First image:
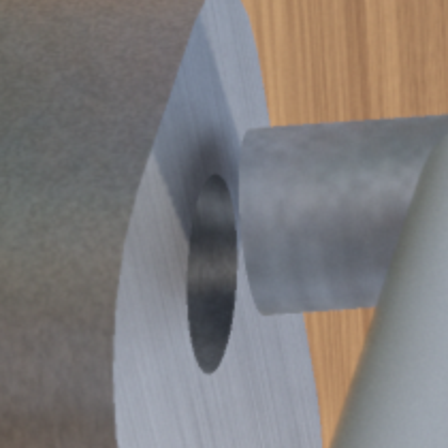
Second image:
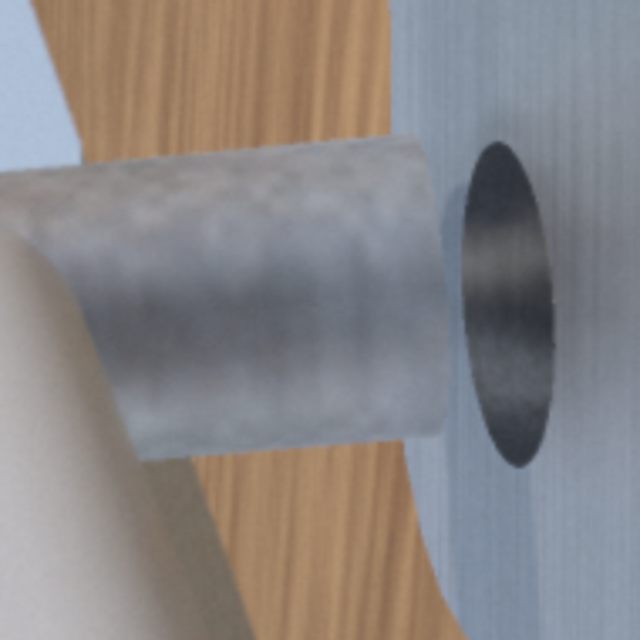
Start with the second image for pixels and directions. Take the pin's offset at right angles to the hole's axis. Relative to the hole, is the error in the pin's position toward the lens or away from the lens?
Away from the lens

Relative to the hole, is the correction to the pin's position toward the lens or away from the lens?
Toward the lens

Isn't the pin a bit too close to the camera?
No

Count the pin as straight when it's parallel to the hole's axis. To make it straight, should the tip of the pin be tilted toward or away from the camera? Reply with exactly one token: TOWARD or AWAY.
AWAY

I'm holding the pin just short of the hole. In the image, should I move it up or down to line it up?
down

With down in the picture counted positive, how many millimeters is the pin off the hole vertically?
-1.0 mm

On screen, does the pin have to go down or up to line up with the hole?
Down
